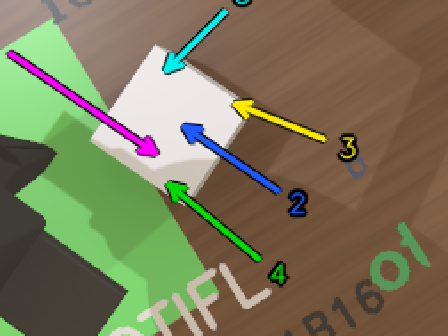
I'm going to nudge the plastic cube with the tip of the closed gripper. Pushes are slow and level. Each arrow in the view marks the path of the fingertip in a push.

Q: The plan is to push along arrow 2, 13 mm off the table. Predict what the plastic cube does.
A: It slides along with almost no turn.
